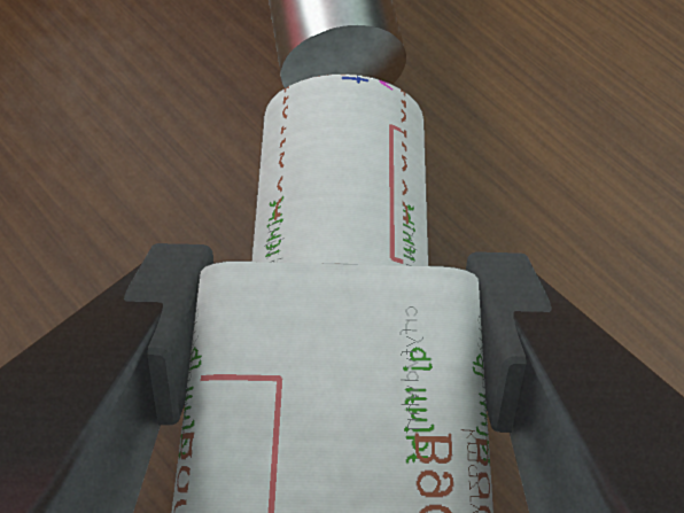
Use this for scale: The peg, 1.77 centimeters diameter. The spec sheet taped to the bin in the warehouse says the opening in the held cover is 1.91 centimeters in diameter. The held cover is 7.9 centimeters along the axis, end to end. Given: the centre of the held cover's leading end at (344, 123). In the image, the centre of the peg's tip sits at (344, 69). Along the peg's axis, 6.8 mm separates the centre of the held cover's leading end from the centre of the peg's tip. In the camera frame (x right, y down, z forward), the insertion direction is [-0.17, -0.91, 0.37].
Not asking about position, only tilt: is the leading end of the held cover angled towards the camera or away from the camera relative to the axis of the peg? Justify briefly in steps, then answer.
If it were straight, the held cover would be seen about 58° from end-on
It's seen about 56° from end-on
Its rear end leans 58 - 56 = 2° towards the camera, so its leading end points away from the camera
Answer: Away
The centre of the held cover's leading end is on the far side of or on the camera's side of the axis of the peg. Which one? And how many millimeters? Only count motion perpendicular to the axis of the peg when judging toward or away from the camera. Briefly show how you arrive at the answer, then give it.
Leading end at (344, 123), peg at (344, 69)
Gap along the axis ≈ 6.8 mm
Pushed straight on, it lands at (336, 83)
Its miss has a component of 11.2 px away from the camera
Scale that way ≈ 4.33 px/mm
Offset = 11.2 / 4.33 = 2.6 mm
Answer: 2.6 mm to the far side
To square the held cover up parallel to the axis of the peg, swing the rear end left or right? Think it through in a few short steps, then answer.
Leading end at (344, 123)
30 mm back along its center line: (338, 334)
If it were straight, that would be at (386, 331)
The difference has a component of 46.9 px left
At about 8.28 px/mm, that's 46.9 / 8.28 = 5.7 mm
Its rear end leans asin(5.7 / 30) = 11° that way, so its leading end points right
Answer: Right
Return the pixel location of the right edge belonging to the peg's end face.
(406, 56)
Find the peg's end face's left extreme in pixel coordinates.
(282, 83)
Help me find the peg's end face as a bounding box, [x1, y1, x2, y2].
[281, 25, 406, 107]
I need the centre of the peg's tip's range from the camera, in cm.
8.9 cm
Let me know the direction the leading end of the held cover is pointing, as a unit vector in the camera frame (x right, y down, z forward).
[0.02, -0.92, 0.39]
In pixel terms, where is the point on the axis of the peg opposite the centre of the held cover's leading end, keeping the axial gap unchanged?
(352, 110)
